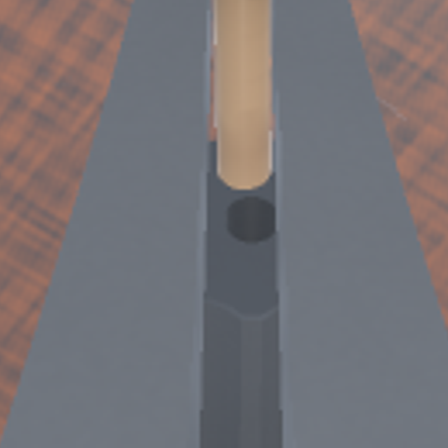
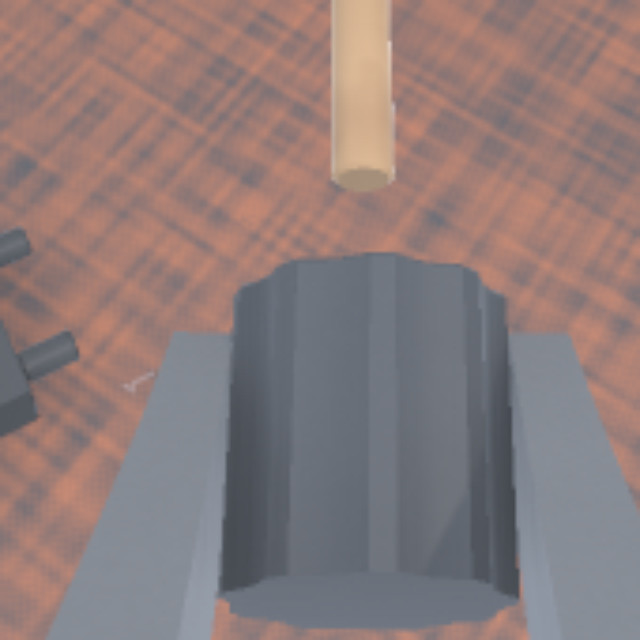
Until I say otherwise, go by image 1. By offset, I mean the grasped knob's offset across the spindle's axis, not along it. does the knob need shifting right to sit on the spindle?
no
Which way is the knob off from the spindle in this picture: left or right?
right
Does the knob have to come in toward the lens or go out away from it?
in
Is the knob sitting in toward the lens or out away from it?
out
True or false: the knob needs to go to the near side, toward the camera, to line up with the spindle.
True
